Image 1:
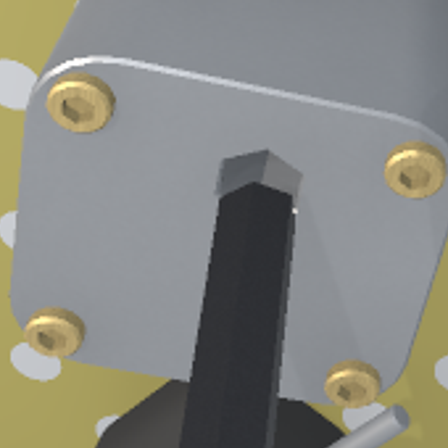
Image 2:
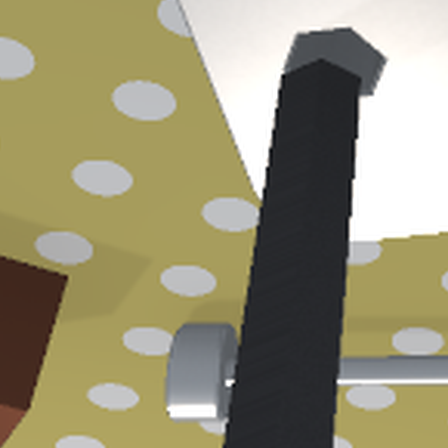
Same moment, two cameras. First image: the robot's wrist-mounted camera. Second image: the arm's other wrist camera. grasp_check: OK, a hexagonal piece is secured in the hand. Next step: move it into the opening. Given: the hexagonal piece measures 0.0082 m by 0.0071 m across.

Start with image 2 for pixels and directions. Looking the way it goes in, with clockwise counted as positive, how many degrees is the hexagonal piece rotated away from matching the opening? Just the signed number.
-15

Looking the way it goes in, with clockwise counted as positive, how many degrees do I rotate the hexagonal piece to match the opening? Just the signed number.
+15

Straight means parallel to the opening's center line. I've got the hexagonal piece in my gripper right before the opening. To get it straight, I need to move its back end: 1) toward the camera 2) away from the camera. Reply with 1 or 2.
2

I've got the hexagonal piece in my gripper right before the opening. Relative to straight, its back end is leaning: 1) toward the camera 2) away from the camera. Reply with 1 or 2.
1

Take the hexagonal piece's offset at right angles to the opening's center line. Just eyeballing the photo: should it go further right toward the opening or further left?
It should go further right.

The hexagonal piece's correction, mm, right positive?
0.7 mm

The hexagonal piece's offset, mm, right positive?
-0.7 mm

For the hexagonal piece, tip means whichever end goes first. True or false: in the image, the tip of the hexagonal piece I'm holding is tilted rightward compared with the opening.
False
